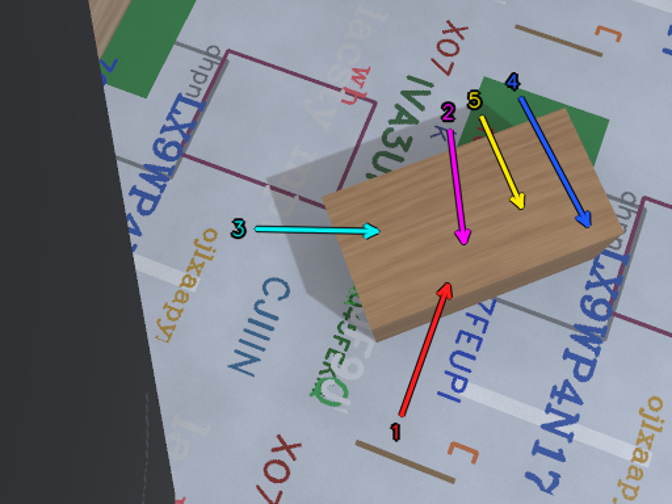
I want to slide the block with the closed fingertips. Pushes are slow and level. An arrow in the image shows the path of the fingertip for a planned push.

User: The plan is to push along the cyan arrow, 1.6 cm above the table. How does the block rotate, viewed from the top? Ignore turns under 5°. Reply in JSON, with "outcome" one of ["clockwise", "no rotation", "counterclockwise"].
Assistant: {"outcome": "no rotation"}
